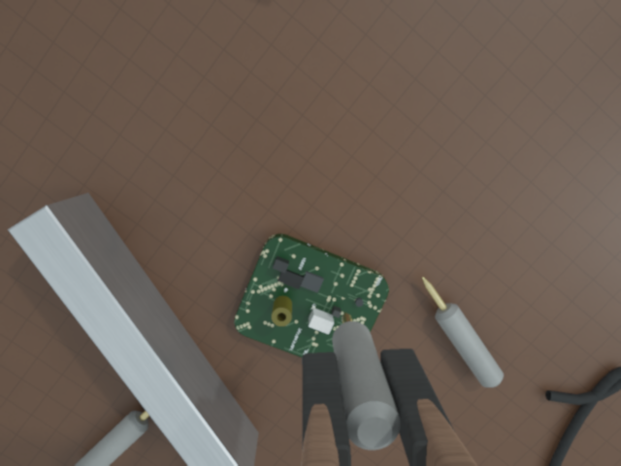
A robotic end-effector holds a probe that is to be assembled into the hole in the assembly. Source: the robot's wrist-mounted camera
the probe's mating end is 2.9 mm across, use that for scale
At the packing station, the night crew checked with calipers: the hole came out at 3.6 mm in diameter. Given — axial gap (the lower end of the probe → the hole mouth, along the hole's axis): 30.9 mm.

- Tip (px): x=345, y=312
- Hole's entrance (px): x=281, y=317
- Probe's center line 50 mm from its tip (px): x=368, y=405
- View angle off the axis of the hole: 23°
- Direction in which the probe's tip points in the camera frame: [-0.02, -0.22, 0.98]
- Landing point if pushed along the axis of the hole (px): x=337, y=280
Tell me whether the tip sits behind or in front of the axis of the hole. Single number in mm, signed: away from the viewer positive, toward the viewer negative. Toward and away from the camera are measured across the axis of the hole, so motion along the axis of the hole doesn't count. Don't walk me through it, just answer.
-13
